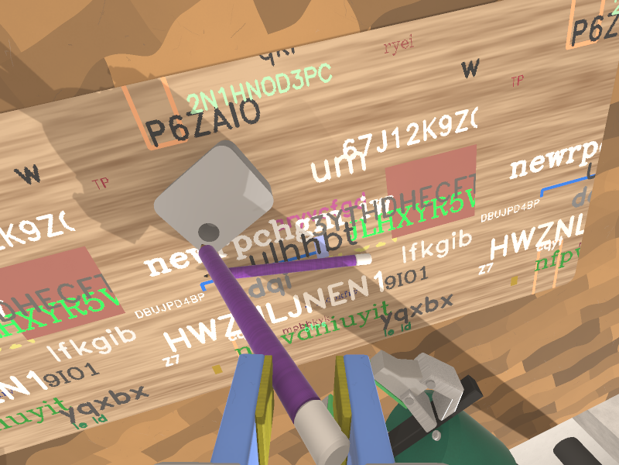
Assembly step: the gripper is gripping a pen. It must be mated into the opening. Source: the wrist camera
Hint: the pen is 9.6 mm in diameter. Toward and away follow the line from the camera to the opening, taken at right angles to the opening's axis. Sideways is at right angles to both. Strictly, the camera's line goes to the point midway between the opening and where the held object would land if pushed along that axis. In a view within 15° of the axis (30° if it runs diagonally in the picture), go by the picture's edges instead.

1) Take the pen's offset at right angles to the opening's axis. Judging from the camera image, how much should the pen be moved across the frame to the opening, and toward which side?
1.6 mm toward the right

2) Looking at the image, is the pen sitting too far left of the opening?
Yes

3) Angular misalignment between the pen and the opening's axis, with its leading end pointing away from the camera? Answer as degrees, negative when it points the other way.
9

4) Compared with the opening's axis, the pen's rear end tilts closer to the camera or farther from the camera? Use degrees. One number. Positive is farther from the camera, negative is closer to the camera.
-9

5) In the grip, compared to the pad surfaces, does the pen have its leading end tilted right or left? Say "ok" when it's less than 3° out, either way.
left

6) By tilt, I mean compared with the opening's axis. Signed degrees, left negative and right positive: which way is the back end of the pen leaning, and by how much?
+19°

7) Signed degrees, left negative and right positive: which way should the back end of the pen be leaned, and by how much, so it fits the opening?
-19°
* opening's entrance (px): [208, 232]
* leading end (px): [202, 244]
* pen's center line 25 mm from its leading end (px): [212, 261]
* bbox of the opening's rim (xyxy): [198, 223, 219, 241]
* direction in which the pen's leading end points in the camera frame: [-0.52, -0.33, 0.79]
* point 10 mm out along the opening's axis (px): [206, 238]
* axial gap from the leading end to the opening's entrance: 18.4 mm
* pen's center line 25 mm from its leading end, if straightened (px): [194, 264]
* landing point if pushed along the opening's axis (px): [206, 233]
